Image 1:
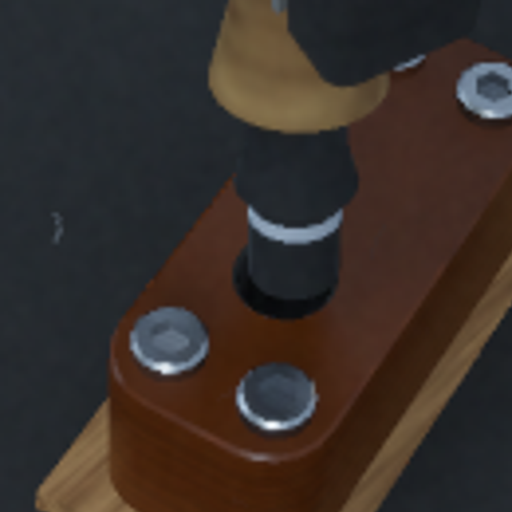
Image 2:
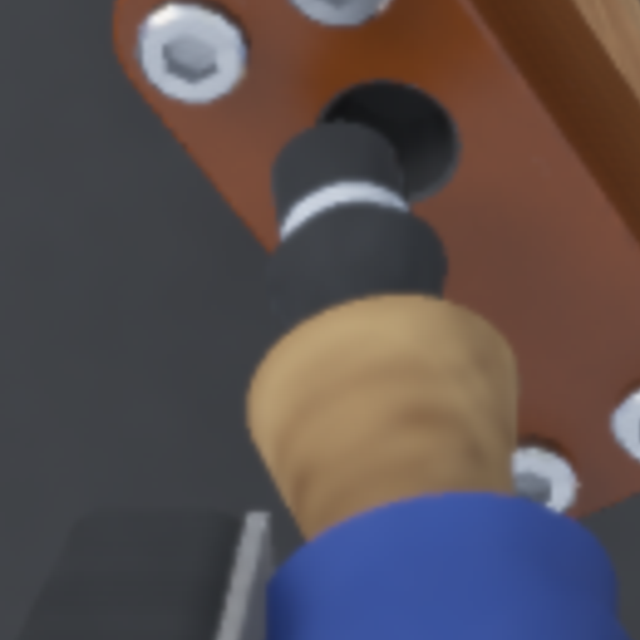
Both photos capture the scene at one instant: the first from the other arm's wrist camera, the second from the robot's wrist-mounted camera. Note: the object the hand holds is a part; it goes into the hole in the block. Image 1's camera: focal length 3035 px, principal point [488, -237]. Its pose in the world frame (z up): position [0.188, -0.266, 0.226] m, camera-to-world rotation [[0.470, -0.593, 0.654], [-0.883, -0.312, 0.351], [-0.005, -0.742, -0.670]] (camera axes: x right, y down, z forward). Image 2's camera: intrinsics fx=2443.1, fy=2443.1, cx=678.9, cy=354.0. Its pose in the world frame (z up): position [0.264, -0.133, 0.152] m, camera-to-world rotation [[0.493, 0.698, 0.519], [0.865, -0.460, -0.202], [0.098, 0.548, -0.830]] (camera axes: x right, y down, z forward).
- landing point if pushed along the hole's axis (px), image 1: [290, 302]
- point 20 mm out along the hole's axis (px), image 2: [351, 337]
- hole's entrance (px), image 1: [285, 275]
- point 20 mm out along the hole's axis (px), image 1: [297, 132]

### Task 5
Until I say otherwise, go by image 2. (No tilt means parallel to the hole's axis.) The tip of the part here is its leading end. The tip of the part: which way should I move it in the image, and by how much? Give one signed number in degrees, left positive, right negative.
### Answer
-15°

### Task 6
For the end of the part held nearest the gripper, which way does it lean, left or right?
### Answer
right
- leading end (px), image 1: [293, 270]

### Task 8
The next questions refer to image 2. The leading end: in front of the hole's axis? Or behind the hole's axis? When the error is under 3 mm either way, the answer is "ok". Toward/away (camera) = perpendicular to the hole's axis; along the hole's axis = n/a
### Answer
ok

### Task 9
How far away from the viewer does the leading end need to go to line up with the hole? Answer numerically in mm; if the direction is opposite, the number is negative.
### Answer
0.3

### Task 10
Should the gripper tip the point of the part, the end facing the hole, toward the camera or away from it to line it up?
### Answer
Away from it

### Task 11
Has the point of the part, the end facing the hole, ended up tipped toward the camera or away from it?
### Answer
Toward the camera
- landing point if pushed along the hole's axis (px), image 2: [343, 130]
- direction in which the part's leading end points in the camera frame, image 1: [-0.05, 0.86, 0.51]
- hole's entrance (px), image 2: [387, 144]
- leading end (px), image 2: [334, 171]
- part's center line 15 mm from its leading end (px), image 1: [297, 128]
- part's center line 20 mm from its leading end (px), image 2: [384, 397]
